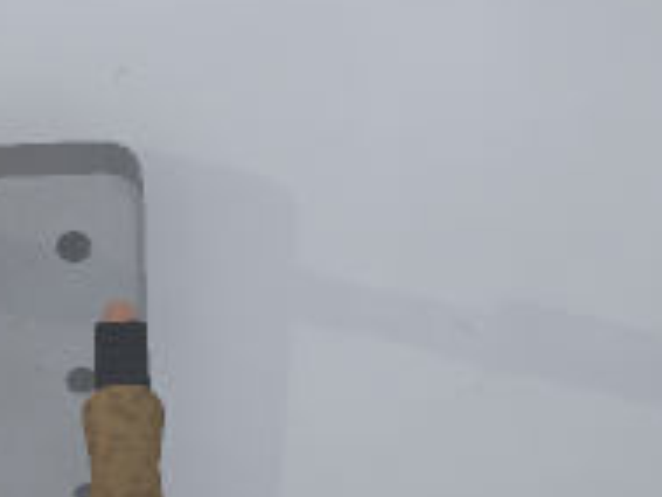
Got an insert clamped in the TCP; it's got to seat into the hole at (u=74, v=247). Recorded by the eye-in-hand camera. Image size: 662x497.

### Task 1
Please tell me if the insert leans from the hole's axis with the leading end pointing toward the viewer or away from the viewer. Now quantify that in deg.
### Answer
0°
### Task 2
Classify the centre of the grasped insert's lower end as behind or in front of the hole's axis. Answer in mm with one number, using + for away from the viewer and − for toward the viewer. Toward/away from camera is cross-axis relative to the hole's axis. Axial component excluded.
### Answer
6.3
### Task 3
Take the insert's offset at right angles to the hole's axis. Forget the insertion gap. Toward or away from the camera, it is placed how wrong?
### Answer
Too far away from the camera
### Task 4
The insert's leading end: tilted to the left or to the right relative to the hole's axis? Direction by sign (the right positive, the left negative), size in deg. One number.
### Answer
0
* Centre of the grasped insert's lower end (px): (119, 313)
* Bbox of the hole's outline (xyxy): [56, 231, 92, 262]
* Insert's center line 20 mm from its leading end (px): (122, 398)
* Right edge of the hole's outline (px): (92, 246)
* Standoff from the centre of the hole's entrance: 8.6 mm
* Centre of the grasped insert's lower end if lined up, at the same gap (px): (73, 277)
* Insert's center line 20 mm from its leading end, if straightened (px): (122, 398)
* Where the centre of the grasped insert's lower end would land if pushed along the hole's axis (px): (118, 282)
